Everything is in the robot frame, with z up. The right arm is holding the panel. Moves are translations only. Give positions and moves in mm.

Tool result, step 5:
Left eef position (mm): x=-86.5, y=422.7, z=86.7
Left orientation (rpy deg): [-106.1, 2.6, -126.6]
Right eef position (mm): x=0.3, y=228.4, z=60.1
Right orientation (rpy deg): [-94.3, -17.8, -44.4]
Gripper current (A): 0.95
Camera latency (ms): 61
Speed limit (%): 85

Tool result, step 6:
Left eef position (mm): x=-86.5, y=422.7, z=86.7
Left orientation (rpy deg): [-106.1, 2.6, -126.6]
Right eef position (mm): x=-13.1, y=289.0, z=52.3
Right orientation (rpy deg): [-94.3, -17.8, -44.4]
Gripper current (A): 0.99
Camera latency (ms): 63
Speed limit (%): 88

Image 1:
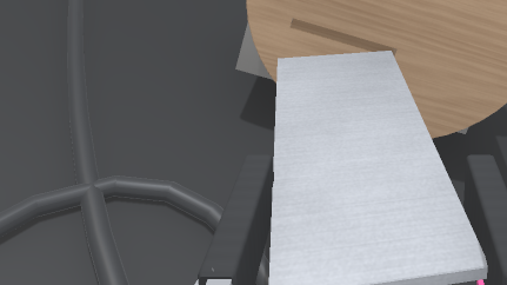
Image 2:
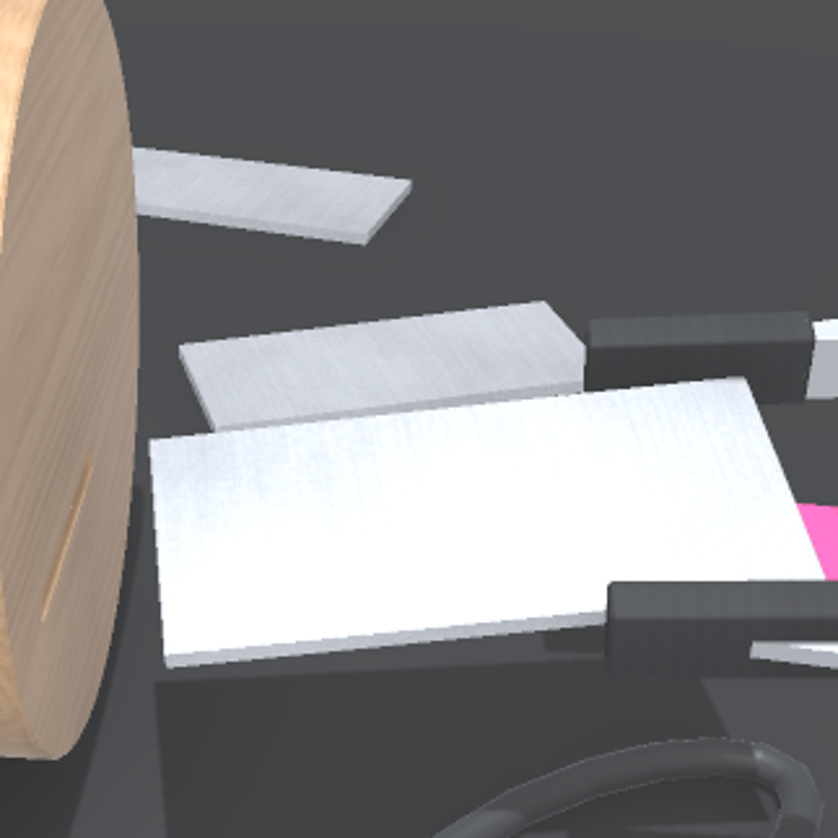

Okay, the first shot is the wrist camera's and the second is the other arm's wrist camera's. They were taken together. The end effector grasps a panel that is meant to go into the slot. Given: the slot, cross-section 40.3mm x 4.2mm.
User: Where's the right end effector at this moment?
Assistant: x=-13.1, y=289.0, z=52.3
